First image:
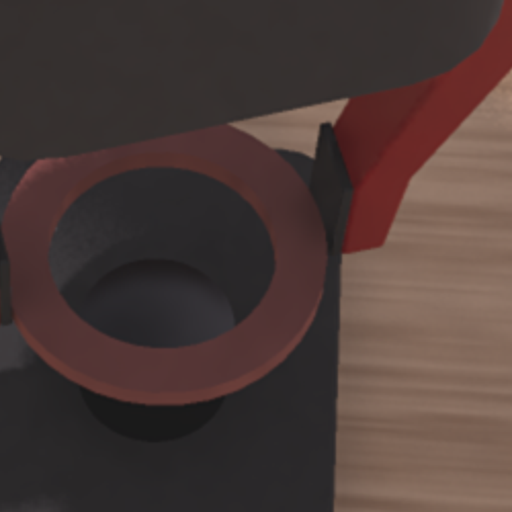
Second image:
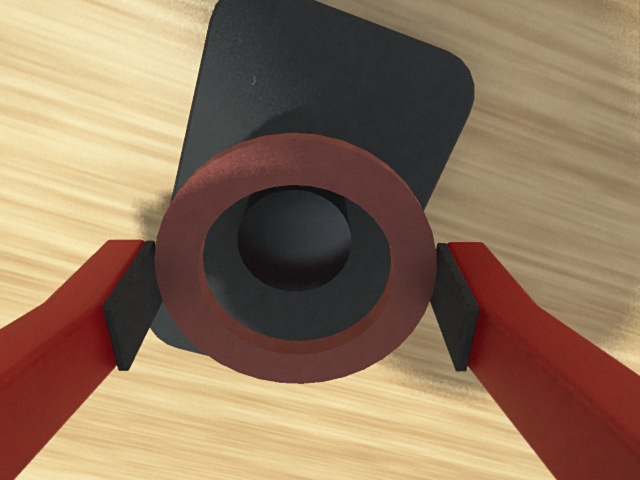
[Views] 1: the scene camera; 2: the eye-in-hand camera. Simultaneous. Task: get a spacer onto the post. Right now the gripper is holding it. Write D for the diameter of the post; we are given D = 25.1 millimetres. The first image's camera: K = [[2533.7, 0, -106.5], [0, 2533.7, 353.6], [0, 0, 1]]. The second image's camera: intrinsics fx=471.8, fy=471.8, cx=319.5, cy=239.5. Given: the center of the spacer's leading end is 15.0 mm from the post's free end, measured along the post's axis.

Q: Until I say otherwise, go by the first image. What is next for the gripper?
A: It's lined up and straight, so guide it straight on.
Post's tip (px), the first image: [156, 325]
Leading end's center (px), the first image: [161, 262]
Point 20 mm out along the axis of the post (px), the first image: [159, 262]
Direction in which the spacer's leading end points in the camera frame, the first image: [0.06, 0.48, 0.88]
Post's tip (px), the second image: [294, 243]
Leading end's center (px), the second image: [297, 265]
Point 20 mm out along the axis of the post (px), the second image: [290, 293]
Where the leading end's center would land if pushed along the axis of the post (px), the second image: [299, 231]
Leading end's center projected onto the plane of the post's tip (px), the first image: [158, 309]
